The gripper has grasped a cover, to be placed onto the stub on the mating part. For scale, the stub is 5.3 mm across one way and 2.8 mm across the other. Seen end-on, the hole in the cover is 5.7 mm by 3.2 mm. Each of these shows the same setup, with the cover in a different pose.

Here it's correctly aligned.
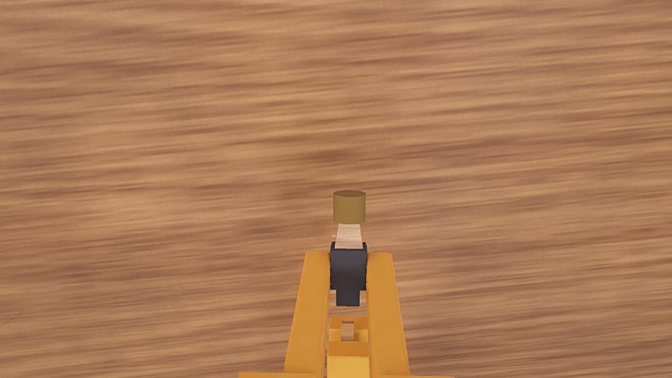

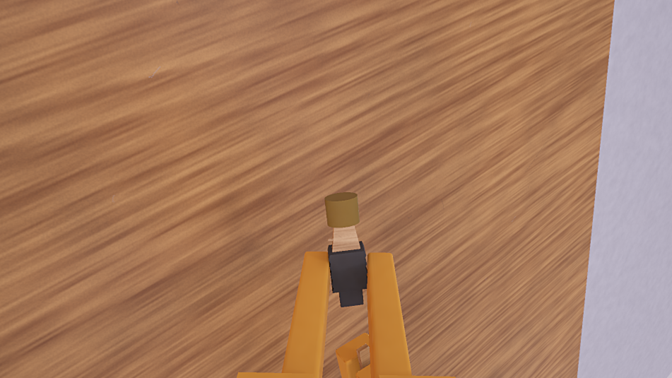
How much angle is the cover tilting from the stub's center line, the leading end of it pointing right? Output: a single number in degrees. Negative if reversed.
-5
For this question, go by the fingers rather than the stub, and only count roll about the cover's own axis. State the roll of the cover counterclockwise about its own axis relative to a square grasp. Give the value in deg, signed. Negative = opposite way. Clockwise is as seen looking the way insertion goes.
6
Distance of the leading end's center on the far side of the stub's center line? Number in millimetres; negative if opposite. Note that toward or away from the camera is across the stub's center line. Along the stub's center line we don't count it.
1
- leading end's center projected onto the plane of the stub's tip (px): (361, 345)

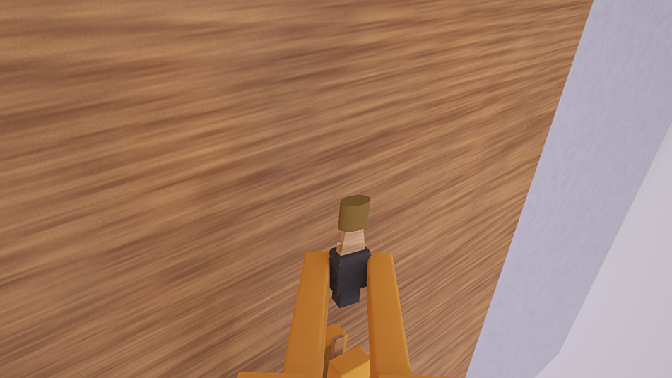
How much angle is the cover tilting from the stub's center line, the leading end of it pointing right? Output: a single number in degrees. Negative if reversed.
1
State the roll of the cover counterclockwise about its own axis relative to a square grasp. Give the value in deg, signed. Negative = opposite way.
30
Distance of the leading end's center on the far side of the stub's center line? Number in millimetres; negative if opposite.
-2
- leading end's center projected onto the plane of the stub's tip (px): (340, 340)

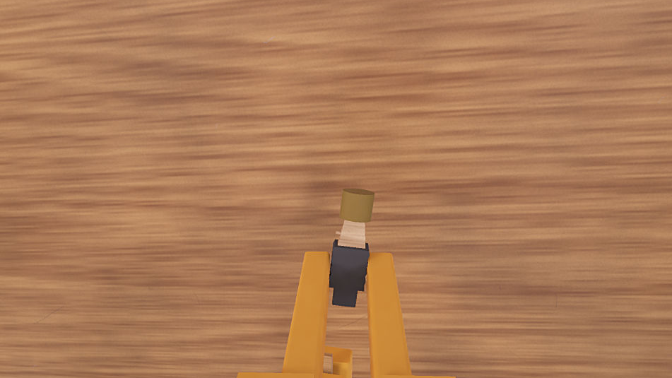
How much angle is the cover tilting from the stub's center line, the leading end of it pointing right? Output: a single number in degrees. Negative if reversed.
-6
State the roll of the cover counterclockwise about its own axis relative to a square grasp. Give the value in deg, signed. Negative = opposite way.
0
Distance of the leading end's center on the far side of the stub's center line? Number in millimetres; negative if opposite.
-1
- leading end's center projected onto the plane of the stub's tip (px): (343, 355)

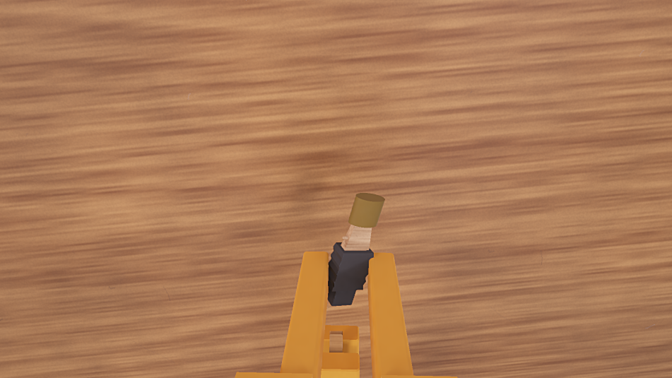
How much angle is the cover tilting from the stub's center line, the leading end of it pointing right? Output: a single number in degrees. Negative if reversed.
-14
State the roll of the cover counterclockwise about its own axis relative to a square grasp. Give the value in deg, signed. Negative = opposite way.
26
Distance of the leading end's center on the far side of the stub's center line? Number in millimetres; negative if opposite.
9
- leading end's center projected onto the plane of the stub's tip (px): (338, 318)

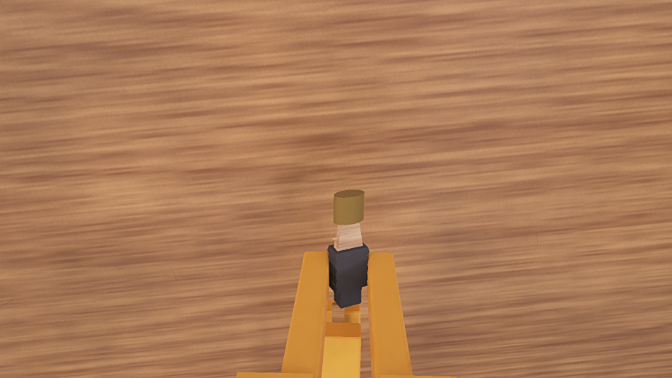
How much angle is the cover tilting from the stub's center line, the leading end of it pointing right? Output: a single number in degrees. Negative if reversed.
0
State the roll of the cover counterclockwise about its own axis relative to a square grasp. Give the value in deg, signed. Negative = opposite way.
27
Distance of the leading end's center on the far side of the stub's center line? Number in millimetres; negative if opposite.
-2
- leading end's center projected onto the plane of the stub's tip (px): (347, 306)

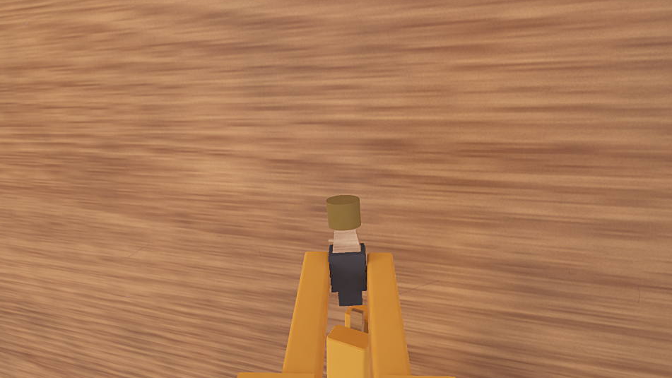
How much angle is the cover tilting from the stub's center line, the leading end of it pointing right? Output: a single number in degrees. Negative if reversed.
4
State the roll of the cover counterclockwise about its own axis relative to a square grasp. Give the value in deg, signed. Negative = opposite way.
0
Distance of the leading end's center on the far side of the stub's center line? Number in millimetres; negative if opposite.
1
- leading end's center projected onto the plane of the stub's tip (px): (350, 308)
